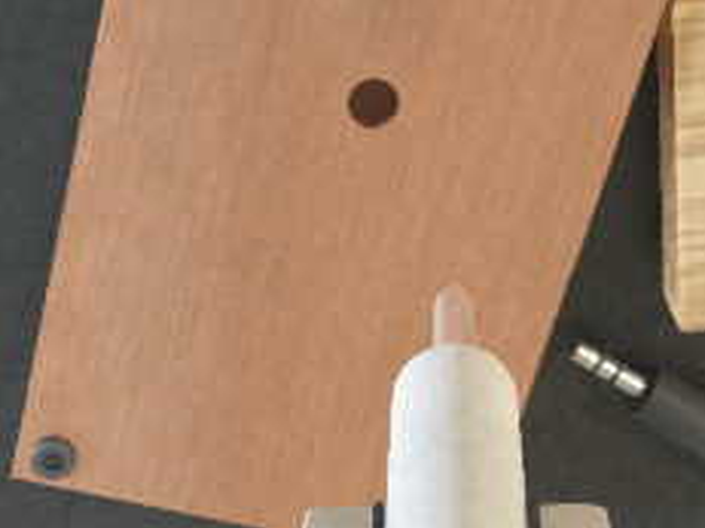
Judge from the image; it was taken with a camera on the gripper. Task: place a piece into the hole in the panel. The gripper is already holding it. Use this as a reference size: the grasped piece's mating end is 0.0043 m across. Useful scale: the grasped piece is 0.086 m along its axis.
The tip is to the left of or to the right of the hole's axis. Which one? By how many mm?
right, 5.5 mm
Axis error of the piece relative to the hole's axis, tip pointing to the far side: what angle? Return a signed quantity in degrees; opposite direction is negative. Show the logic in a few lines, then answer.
Tip at x=453, y=284
50 mm back along its center line: x=455, y=479
If it were straight, that would be at x=500, y=492
The difference has a component of 20.1 px to the near side
At about 9.21 px/mm, that's 20.1 / 9.21 = 2.2 mm
Its rear end leans asin(2.2 / 50) = 3° that way, so its tip points to the far side
Final answer: +3
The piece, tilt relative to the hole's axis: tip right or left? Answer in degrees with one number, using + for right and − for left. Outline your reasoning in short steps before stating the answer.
Tip at x=453, y=284
50 mm back along its center line: x=455, y=479
If it were straight, that would be at x=500, y=492
The difference has a component of 41.7 px left
At about 10.61 px/mm, that's 41.7 / 10.61 = 3.9 mm
Its rear end leans asin(3.9 / 50) = 4° that way, so its tip points right
Final answer: +4
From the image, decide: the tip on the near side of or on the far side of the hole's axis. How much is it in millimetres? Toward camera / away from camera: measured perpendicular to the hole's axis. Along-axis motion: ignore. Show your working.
Tip at x=453, y=284, hole at x=373, y=103
Gap along the axis ≈ 43.2 mm
Pushed straight in, it lands at x=426, y=161
Its miss has a component of 66.7 px to the far side
Scale that way ≈ 7.12 px/mm
Offset = 66.7 / 7.12 = 9.4 mm
Final answer: far side, 9.4 mm
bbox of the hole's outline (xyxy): [348, 78, 399, 128]
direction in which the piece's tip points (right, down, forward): [0.00, -0.50, 0.87]
